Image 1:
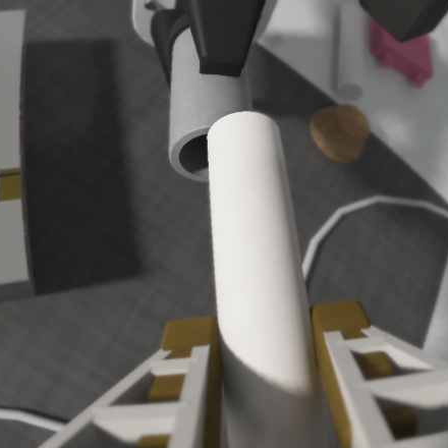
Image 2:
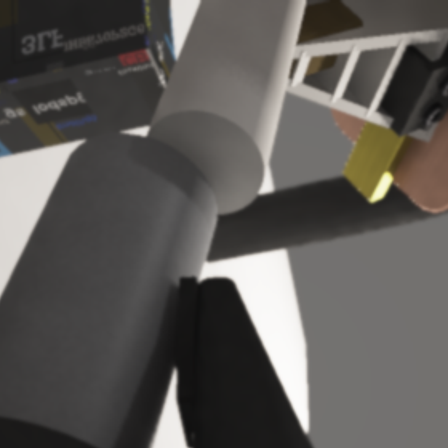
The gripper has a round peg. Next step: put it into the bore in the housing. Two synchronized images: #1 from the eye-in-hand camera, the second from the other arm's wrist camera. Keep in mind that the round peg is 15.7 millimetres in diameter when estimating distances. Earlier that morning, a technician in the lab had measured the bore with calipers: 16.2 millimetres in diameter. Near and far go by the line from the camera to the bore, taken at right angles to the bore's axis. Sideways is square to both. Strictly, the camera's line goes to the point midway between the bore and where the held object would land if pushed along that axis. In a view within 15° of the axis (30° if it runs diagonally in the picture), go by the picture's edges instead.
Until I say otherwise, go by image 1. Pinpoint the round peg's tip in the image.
[243, 137]
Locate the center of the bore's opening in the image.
[213, 156]
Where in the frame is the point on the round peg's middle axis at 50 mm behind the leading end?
[269, 368]
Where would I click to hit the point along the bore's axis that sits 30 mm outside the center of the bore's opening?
[221, 273]
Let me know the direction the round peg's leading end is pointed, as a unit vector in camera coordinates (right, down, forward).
[-0.10, -0.92, 0.37]
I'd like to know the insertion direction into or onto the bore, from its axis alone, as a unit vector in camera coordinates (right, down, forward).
[-0.10, -0.92, 0.37]
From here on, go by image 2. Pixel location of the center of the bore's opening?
[140, 198]
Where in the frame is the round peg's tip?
[203, 166]
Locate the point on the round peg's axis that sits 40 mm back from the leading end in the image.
[253, 5]
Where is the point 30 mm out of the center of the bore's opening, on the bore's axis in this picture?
[188, 71]
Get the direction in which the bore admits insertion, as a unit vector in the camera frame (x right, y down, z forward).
[-0.16, 0.81, -0.57]
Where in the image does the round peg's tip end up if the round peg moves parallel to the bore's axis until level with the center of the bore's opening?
[201, 172]
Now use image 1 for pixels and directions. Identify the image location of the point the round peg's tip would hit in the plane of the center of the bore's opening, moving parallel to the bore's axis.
[243, 133]
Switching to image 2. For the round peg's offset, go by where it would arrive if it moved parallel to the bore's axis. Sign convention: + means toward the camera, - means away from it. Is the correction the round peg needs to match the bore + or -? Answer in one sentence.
The correction is -.
